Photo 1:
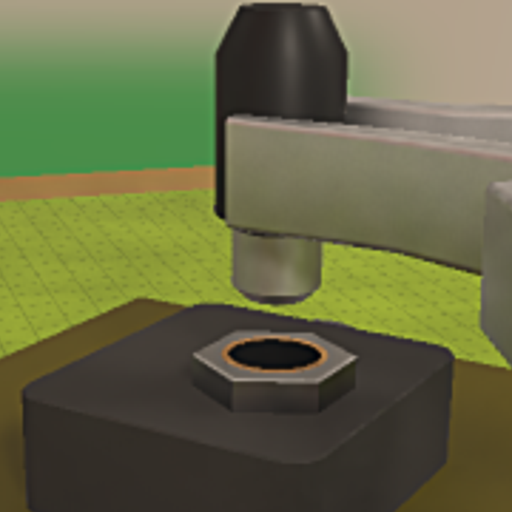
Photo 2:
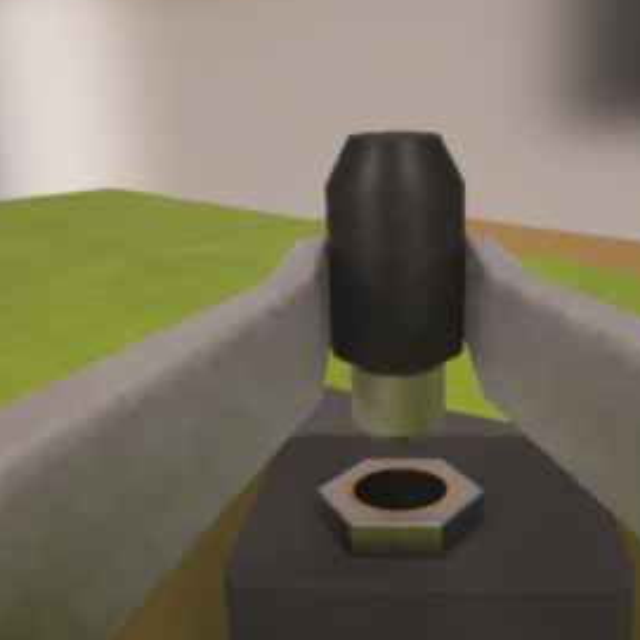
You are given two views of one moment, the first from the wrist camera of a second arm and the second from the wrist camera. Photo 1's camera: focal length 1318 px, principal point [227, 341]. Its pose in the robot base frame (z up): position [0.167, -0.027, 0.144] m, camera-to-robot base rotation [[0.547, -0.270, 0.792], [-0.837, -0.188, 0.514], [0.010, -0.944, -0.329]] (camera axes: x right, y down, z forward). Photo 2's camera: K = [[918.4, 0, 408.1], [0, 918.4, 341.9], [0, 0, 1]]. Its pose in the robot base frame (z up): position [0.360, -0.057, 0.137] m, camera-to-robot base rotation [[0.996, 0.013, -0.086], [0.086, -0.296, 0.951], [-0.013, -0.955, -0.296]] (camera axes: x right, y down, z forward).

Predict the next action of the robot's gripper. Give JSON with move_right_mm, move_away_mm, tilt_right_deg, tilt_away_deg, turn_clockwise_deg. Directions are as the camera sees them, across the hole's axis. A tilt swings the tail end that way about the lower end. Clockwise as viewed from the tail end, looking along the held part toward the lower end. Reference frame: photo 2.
{"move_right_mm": 0.0, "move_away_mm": 0.0, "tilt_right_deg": 0, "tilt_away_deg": 0, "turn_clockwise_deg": 0}

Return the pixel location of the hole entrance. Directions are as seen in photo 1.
[274, 354]

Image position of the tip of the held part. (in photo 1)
[275, 295]

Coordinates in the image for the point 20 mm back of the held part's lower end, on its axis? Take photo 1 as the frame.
[278, 176]

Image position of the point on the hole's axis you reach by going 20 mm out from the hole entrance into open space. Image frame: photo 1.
[277, 238]

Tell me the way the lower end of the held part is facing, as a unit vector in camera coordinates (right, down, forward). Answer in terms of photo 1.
[-0.01, 0.94, 0.33]

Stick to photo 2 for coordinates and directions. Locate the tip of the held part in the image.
[399, 430]

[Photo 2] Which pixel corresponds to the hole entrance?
[400, 488]

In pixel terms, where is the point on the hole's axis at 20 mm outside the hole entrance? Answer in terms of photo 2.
[398, 373]

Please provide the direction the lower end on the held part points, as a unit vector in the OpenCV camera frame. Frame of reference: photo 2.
[0.01, 0.95, 0.30]

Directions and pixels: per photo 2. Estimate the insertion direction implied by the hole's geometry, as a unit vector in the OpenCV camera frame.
[0.01, 0.96, 0.30]

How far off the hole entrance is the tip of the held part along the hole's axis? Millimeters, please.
10 mm

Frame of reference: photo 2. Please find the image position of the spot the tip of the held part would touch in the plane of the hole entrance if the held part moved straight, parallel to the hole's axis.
[400, 488]

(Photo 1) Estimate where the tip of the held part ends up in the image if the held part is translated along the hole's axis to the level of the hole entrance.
[274, 354]
